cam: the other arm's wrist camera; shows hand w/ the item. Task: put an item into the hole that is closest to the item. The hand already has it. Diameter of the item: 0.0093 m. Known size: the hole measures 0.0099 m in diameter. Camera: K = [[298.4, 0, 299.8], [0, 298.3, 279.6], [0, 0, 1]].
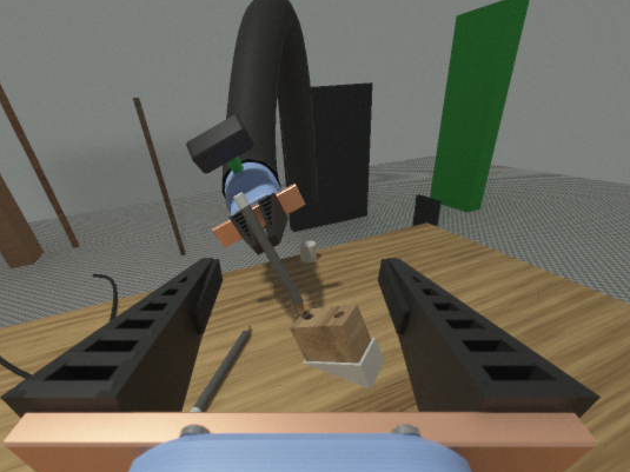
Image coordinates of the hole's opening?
[309, 317]
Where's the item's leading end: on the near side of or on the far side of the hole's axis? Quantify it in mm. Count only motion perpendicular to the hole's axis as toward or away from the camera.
Hard to tell from this view: probably between 11.0 mm to the near side and 1.0 mm to the far side. I'd look again from closer, or from another side.
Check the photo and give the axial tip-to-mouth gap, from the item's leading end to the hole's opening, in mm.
5.2 mm
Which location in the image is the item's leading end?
[305, 314]
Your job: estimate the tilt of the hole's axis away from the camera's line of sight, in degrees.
66 deg
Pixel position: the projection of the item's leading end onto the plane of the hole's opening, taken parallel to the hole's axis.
[307, 318]
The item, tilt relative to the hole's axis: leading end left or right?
Right
